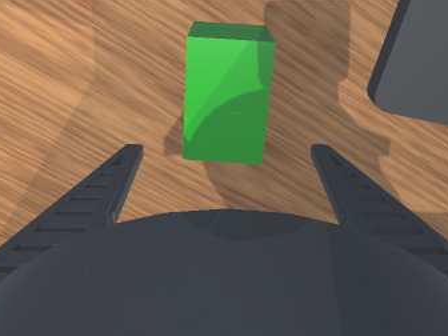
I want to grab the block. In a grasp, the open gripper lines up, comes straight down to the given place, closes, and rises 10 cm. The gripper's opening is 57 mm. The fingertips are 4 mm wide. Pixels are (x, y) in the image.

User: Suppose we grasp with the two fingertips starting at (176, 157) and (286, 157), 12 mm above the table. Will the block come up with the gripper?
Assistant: No
